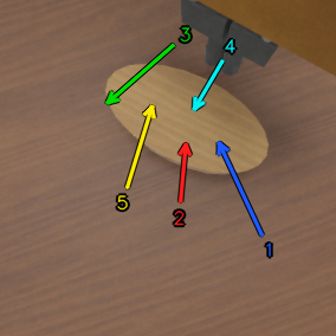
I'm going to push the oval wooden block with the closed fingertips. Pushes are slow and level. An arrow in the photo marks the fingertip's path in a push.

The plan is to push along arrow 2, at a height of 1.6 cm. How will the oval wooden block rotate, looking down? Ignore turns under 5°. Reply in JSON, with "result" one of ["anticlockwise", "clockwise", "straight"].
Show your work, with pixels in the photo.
The push goes from [180, 201] to [185, 144].
In the photo, it goes mostly up.
The center of mass is at [186, 122].
The push's line passes through the center of mass.
Pushing up, through the center of mass, slides it with almost no turn.
Answer: {"result": "straight"}
